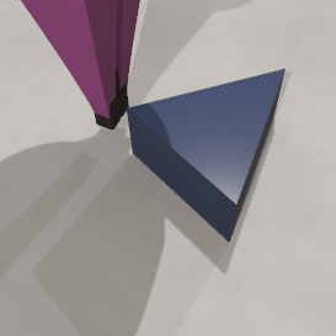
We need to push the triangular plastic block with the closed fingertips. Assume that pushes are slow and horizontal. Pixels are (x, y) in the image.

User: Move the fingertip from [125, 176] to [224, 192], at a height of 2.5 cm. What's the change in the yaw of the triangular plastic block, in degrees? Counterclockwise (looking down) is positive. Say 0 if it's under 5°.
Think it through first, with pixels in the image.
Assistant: In the image, it goes mostly right.
The center of mass is at [214, 145]. Projected to the push's height, it's at [216, 132].
The push's line passes below the center of mass.
Pushing right, below the center of mass, turns it counterclockwise.
Answer: 23
